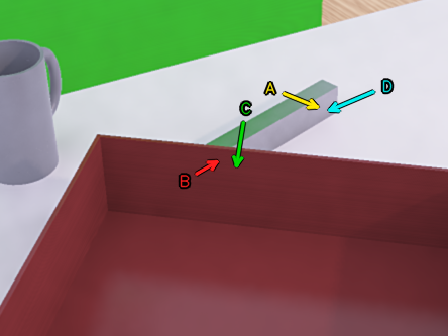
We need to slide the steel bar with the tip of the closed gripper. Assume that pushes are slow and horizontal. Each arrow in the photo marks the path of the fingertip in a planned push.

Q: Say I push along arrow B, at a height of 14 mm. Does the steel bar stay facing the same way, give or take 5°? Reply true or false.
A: true
